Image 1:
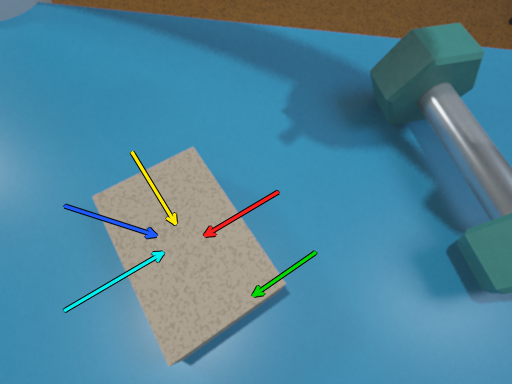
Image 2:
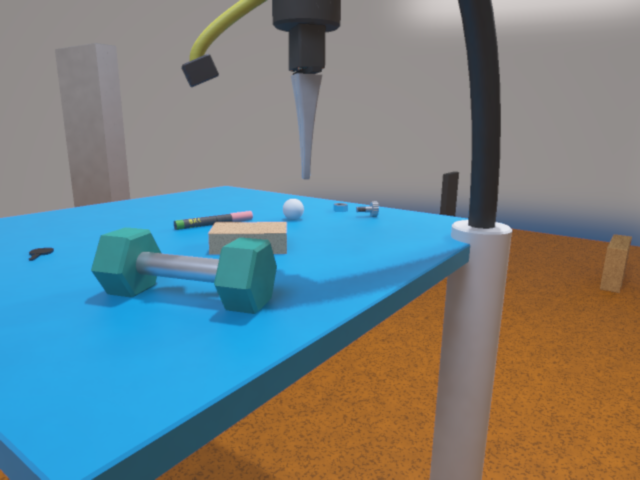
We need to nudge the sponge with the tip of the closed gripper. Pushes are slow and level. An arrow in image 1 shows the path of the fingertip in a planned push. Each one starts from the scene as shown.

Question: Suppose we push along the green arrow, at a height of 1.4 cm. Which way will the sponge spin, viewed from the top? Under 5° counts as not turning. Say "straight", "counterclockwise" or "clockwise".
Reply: clockwise

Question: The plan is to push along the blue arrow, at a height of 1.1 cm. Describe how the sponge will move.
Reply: It slides, and turns clockwise by about 20° (seen from above).
